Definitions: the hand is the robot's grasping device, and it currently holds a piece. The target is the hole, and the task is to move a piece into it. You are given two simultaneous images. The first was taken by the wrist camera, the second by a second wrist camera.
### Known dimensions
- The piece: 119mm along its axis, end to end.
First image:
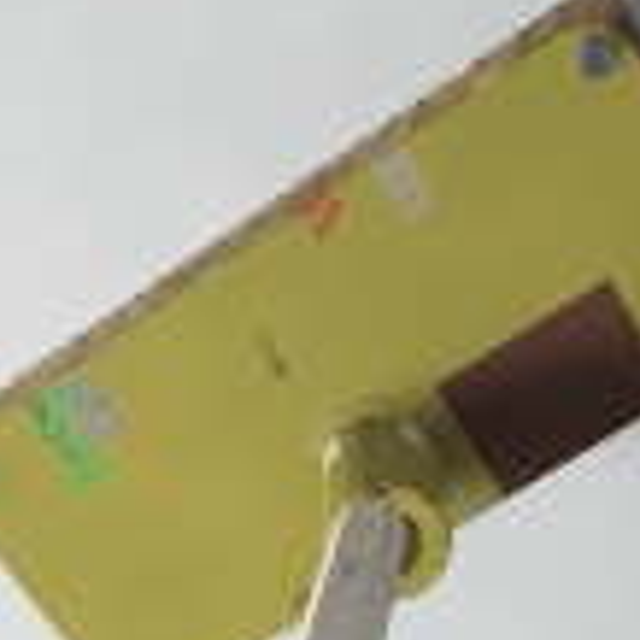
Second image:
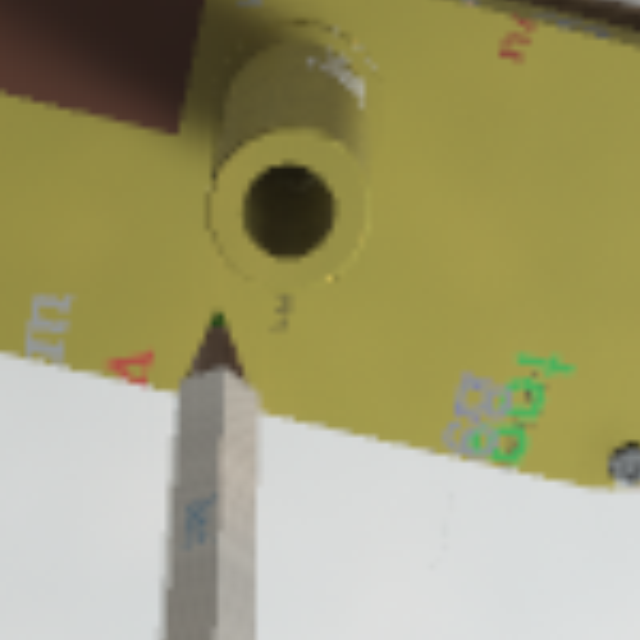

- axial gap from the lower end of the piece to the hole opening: 6.9 mm
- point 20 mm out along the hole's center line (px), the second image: [282, 278]
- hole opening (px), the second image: [288, 212]
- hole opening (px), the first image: [388, 546]
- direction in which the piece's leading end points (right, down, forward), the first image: [0.14, -0.43, 0.89]
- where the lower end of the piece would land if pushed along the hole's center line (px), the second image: [222, 291]

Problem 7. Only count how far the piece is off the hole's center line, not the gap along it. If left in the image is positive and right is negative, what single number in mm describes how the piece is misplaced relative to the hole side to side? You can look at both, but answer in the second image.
+6.6 mm
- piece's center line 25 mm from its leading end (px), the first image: [366, 544]

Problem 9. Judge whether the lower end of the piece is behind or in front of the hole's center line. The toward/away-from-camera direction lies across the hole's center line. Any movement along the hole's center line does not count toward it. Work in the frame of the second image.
behind

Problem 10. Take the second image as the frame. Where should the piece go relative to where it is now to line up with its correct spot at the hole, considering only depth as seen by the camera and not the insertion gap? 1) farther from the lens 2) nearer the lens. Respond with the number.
2
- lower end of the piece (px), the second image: [218, 314]
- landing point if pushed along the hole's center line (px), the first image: [380, 469]

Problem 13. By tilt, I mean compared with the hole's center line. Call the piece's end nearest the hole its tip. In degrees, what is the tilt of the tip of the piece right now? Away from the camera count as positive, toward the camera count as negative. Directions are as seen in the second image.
-7.6°

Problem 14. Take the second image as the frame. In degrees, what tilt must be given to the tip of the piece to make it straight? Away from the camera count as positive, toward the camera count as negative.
+7.6°

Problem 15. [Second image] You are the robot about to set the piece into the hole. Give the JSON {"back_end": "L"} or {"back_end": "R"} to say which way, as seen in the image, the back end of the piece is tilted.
{"back_end": "R"}
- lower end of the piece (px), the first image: [382, 486]
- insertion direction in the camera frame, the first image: [0.01, -0.49, 0.87]
